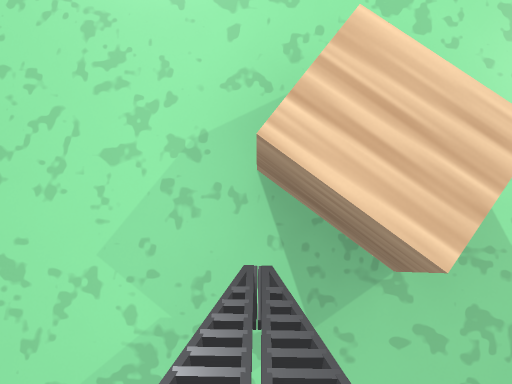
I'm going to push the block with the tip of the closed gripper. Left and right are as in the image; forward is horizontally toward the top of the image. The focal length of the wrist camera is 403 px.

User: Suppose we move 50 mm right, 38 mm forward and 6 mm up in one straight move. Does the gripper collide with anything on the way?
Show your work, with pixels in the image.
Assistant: Path of the gripper's tip: [257, 270] to [429, 135]
Height above the table: 19 mm to 25 mm
After 25 mm, a finger hits the block at [341, 211].
Answer: Yes.
